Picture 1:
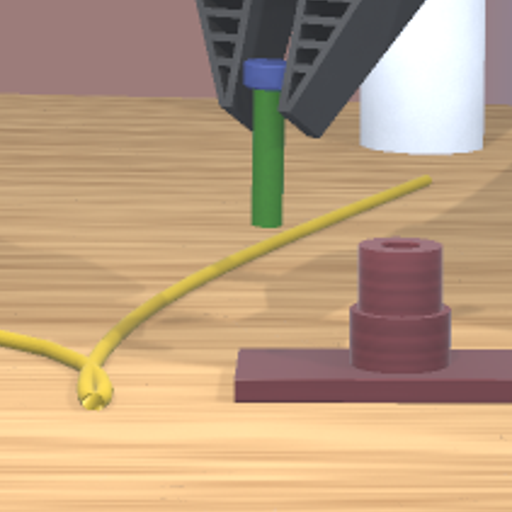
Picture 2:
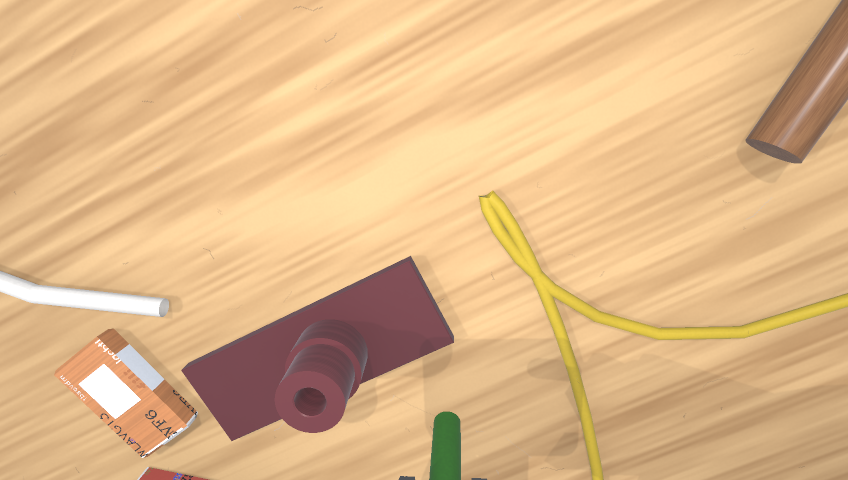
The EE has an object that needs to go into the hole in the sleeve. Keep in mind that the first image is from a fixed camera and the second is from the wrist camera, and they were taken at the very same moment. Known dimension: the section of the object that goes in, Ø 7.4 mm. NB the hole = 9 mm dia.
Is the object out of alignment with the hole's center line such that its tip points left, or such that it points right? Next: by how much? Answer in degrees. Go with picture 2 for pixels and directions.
2 degrees right
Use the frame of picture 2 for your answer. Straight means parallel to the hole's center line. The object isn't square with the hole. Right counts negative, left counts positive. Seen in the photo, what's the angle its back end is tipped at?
2°
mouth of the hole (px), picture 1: [400, 244]
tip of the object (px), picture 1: [266, 224]
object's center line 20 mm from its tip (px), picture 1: [268, 142]
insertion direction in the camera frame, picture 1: [-0.04, 0.96, 0.27]
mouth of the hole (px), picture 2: [309, 402]
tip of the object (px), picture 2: [447, 423]
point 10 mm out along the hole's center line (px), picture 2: [299, 426]
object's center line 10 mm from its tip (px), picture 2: [446, 447]
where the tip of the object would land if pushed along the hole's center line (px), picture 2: [447, 422]
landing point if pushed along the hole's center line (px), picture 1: [266, 226]
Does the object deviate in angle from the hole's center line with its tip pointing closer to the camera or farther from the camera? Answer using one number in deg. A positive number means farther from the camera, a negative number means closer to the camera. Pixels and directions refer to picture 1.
1
